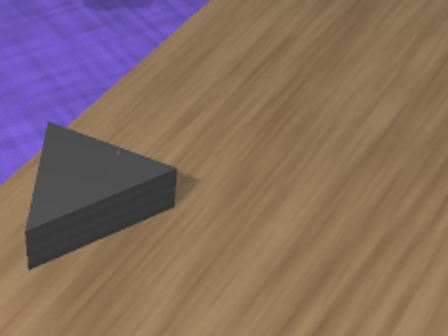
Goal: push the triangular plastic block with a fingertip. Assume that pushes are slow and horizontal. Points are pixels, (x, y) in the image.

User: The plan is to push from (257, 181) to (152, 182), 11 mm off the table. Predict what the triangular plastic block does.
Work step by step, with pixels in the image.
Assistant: In the image, it goes mostly left.
The center of mass is at (84, 191). Projected to the push's height, it's at (84, 182).
The push's line passes through the center of mass.
Pushing left, through the center of mass, slides it with almost no turn.
Answer: It slides along with almost no turn.
